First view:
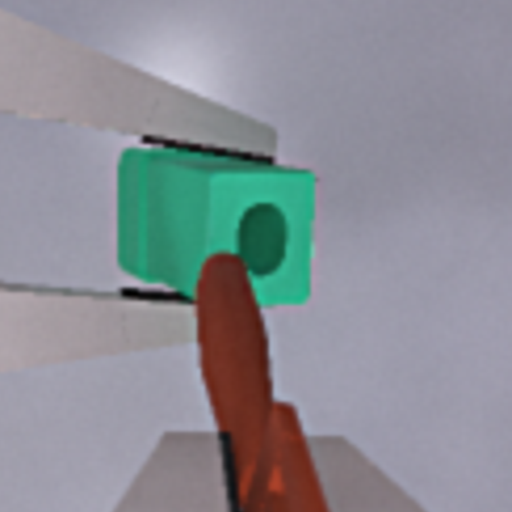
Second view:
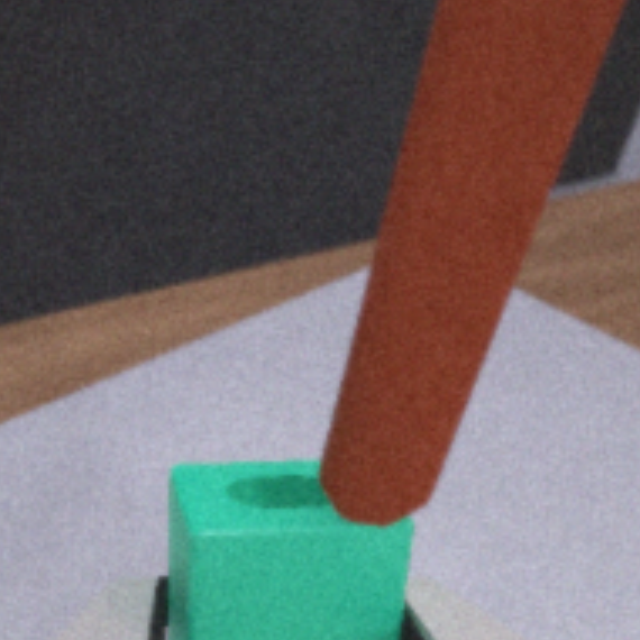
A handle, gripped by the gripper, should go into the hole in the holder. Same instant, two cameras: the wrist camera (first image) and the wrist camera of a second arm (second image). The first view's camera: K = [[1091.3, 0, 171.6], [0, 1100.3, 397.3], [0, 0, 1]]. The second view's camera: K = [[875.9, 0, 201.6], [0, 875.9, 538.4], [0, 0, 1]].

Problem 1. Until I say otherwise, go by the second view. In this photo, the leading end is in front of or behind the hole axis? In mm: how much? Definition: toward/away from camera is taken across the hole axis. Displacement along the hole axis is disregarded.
6.4 mm in front
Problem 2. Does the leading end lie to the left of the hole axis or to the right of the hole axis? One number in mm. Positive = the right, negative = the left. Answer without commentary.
9.6
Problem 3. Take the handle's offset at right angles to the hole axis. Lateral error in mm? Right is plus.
9.6 mm
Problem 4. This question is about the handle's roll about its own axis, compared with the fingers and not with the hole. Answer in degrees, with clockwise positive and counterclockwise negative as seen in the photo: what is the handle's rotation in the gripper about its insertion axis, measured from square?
+13°
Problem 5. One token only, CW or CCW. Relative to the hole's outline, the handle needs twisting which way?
CCW
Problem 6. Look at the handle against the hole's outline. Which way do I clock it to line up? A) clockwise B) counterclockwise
B
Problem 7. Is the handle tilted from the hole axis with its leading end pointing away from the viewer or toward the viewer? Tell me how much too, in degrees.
19° away
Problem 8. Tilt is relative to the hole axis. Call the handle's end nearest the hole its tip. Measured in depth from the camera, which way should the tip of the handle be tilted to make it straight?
Toward the camera
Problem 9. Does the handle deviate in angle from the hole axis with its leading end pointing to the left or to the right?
left
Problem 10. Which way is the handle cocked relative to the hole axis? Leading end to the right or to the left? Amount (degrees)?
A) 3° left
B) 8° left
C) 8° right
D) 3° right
B
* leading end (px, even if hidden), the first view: (220, 280)
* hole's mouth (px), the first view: (262, 240)
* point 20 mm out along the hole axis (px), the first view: (310, 255)
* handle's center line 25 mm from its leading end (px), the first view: (225, 311)
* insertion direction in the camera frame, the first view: [-0.34, -0.26, 0.90]
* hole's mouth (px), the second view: (284, 491)
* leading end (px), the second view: (366, 508)
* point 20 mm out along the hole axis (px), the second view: (295, 323)
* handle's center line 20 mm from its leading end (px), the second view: (414, 356)
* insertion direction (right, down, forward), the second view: [-0.02, 0.91, 0.42]
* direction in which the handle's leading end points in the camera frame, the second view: [-0.10, 0.70, 0.70]
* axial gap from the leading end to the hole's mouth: 1.2 mm
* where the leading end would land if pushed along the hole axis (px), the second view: (365, 518)
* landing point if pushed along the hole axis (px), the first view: (217, 279)
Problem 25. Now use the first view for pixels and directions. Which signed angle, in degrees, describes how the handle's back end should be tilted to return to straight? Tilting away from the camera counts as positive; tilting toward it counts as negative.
+19°
